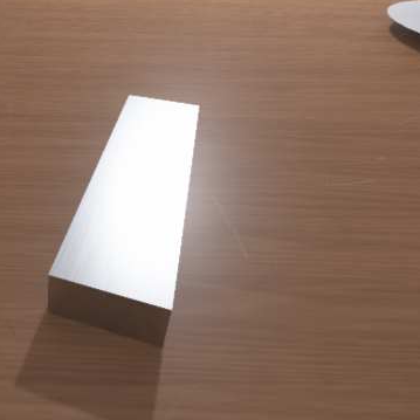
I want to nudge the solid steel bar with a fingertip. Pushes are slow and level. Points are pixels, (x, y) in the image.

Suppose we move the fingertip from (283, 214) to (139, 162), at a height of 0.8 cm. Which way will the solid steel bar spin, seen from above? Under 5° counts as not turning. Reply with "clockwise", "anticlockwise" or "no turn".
anticlockwise
